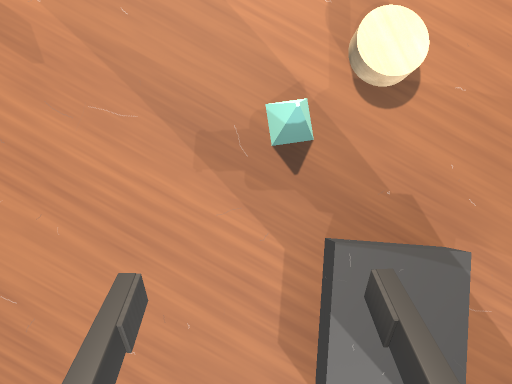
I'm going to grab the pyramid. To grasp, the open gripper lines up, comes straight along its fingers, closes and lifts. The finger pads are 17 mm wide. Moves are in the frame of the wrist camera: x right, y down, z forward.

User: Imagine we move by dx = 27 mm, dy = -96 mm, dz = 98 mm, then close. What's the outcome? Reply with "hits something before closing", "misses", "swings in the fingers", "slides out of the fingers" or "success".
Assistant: success

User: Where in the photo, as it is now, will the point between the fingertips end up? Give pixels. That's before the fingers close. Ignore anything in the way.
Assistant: (292, 117)
